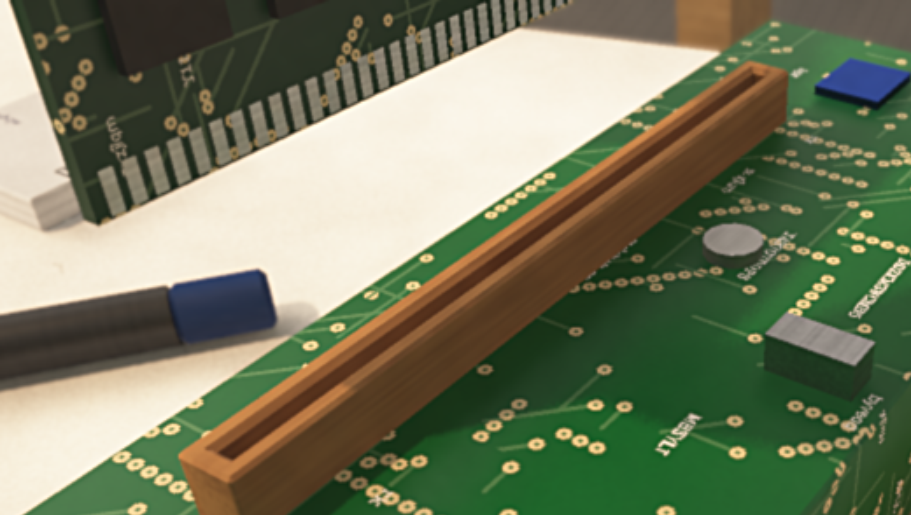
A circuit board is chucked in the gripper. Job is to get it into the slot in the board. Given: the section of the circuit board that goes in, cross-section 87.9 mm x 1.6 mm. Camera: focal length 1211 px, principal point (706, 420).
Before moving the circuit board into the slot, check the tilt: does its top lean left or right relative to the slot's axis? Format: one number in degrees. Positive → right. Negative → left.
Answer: 0
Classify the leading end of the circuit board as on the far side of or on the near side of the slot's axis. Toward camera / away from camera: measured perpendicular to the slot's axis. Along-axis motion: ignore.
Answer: far side
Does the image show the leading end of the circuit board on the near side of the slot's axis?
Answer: no
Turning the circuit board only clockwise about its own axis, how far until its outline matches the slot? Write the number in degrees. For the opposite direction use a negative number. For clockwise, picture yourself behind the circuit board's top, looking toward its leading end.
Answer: 0
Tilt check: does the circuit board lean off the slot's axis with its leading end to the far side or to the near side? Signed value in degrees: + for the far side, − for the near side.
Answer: -2
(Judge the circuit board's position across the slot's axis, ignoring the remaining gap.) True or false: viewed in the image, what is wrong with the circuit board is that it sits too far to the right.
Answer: False
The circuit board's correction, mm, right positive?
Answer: 5.5 mm
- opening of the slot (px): (552, 217)
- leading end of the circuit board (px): (479, 43)
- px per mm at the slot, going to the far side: 4.8
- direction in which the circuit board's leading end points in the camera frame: [-0.01, 0.79, 0.61]
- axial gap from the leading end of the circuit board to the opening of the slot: 17.5 mm
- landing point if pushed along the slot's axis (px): (498, 200)
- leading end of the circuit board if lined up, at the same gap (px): (538, 57)
